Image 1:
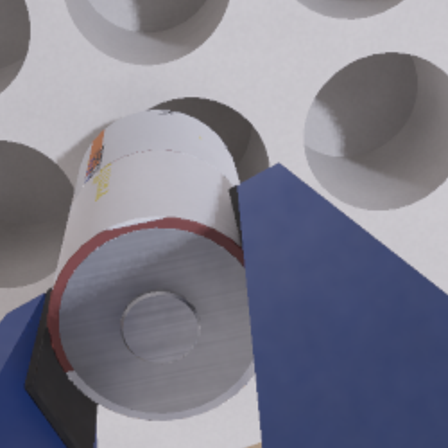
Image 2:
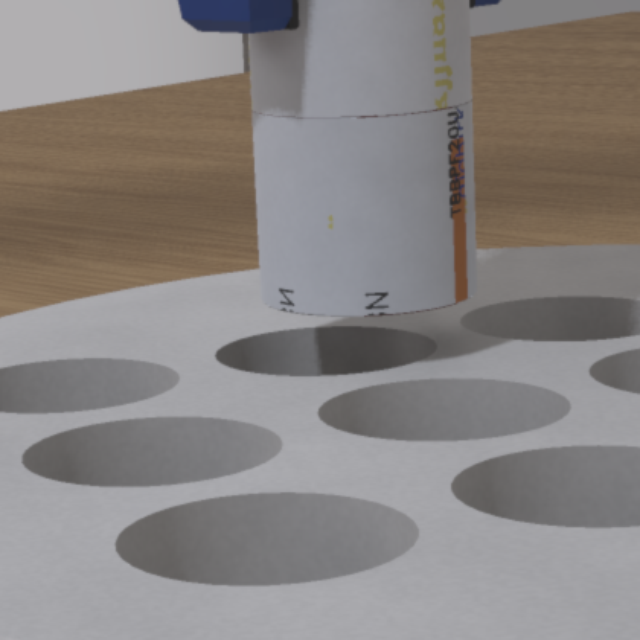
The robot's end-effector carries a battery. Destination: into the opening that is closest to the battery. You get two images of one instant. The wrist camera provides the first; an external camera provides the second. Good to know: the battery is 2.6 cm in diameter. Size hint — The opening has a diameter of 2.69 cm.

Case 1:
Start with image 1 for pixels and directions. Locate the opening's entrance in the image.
[190, 175]
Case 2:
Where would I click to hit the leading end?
[157, 187]
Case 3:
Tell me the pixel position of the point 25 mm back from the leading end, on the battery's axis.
[158, 244]
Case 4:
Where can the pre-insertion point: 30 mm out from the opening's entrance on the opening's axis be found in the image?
[198, 240]
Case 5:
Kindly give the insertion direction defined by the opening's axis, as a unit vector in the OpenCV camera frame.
[0.02, -0.34, 0.94]
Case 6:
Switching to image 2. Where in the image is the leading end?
[368, 296]
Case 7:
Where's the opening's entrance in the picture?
[325, 350]
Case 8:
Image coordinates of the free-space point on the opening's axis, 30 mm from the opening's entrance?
[315, 102]
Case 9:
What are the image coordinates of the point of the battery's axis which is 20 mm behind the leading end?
[362, 131]
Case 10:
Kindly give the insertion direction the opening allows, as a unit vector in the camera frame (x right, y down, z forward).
[0.06, 0.97, 0.22]
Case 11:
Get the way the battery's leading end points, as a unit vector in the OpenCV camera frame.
[0.06, 0.97, 0.22]
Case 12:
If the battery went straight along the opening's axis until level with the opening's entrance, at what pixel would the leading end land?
[370, 346]
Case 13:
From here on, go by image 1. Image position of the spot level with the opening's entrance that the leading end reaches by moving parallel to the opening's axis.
[157, 176]
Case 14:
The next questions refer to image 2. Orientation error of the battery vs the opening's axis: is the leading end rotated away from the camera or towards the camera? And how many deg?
0.0 degrees
